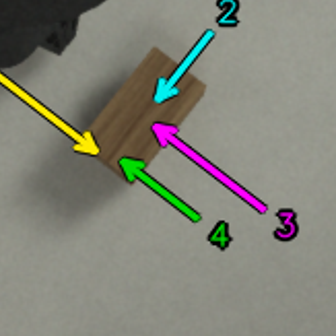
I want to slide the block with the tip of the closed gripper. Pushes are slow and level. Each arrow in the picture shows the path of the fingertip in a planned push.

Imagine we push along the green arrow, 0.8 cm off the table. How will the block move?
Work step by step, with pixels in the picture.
The push goes from (196, 218) to (123, 161).
In the picture, it goes mostly left.
The center of mass is at (142, 116).
The push's line passes below the center of mass.
Pushing left, below the center of mass, turns it clockwise.
Answer: It slides, and turns clockwise by about 20° (seen from above).
